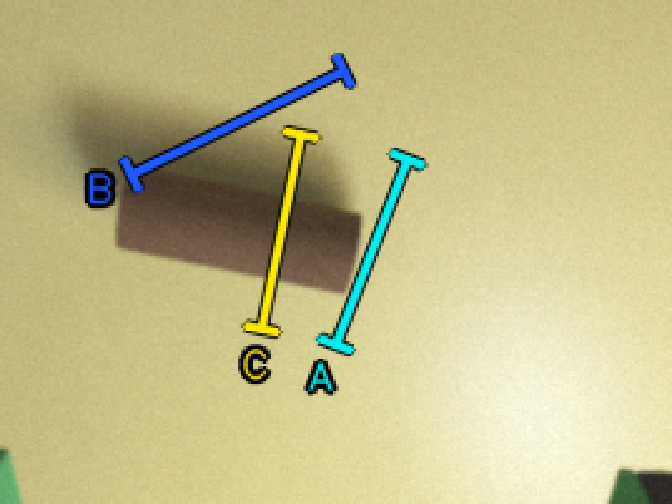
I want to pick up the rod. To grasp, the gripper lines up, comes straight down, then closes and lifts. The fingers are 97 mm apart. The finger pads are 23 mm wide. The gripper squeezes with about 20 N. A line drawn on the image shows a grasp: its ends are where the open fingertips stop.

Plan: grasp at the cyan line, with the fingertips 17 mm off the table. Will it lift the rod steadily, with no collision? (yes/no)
yes
